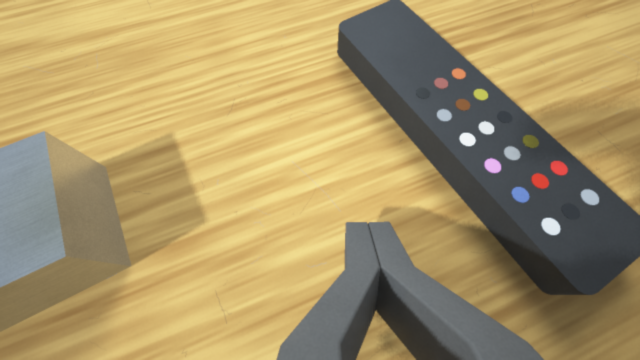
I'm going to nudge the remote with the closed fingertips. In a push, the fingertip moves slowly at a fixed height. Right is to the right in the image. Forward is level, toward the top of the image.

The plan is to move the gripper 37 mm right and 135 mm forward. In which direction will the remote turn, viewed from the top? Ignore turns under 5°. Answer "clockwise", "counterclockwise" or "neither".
clockwise
